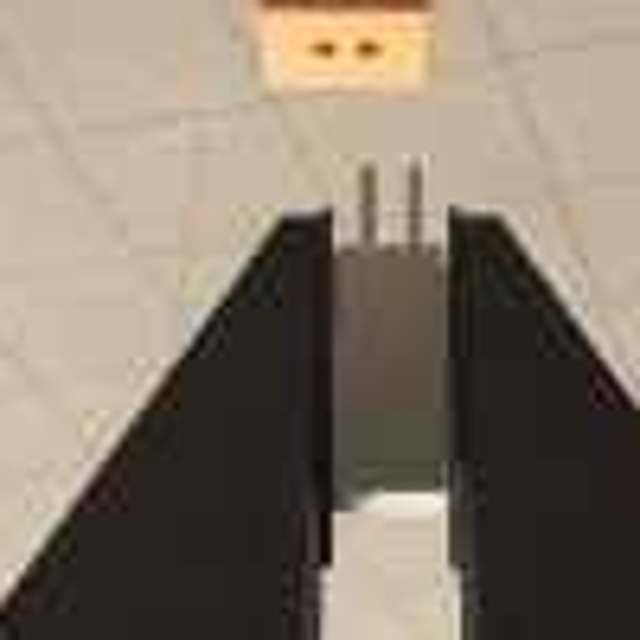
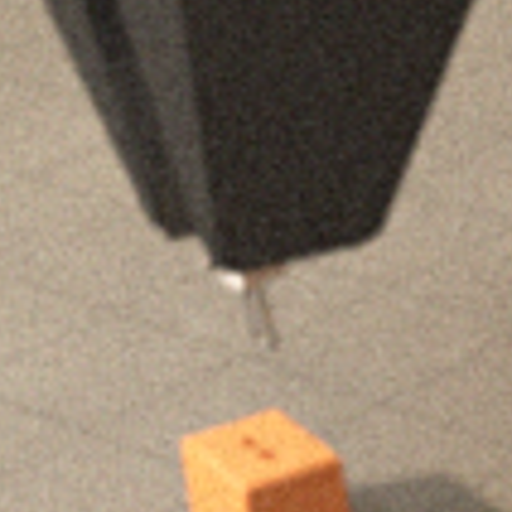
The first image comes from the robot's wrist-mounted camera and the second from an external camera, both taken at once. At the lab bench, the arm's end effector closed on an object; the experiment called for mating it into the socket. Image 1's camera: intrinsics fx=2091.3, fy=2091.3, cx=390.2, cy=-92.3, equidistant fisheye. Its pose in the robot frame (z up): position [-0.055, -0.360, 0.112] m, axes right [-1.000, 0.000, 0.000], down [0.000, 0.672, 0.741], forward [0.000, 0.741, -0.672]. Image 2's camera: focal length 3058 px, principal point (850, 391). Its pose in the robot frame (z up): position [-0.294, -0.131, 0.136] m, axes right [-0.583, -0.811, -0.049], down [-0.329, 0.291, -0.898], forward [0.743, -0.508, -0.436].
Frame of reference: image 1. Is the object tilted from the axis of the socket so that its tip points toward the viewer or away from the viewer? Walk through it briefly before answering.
Tip at (390, 170)
20 mm back along its center line: (390, 412)
If it were straight, that would be at (390, 402)
The difference has a component of 10.7 px away from the viewer
At about 6.72 px/mm, that's 10.7 / 6.72 = 1.6 mm
Its back end leans asin(1.6 / 20) = 5° that way, so its tip points toward the viewer
Answer: toward
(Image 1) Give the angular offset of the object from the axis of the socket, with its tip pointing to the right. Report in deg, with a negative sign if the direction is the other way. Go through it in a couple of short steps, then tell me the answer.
Tip at (390, 170)
20 mm back along its center line: (390, 412)
If it were straight, that would be at (390, 402)
The difference has a component of 0.1 px to the right
At about 14.21 px/mm, that's 0.1 / 14.21 = 0.0 mm
Its back end leans asin(0.0 / 20) = 0° that way
Answer: 0
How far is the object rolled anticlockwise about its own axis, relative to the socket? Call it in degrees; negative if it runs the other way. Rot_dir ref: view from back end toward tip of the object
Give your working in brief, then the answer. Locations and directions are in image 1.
Across its tip, its midline runs from (359, 170) to (422, 170)
Matched to the socket, that would run from (359, 170) to (422, 170)
So it's rolled about 0°
Answer: 0
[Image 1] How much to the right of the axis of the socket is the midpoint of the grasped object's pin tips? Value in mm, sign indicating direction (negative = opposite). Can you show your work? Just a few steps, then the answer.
Tip at (390, 170), socket at (346, 50)
Gap along the axis ≈ 11.8 mm
Pushed straight in, it lands at (390, 48)
Its miss has a component of 44.3 px to the right
Scale that way ≈ 12.64 px/mm
Offset = 44.3 / 12.64 = 3.5 mm
Answer: 3.5
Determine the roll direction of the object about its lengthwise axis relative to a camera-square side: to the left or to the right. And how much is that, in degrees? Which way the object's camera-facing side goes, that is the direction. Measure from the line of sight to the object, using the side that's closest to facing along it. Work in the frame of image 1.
Hard to tell from this view: somewhere between 29° left and 11° right. I'd look again from closer, or from another side.
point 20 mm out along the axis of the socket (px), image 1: (343, 263)
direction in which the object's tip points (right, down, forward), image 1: [0.00, -0.79, 0.61]
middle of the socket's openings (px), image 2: (260, 447)
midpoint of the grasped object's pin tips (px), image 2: (263, 344)
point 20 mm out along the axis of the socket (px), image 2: (231, 251)
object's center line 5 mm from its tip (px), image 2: (251, 295)
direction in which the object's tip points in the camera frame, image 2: [0.11, 0.87, 0.48]
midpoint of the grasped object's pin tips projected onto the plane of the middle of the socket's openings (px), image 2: (280, 459)
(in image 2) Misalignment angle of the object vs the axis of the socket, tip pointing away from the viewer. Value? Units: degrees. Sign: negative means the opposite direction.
2
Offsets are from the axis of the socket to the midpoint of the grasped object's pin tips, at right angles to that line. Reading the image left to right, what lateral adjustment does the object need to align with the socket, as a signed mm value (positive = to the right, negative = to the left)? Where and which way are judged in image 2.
-1.6 mm
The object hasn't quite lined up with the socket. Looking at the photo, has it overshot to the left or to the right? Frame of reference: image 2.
It has overshot to the right.
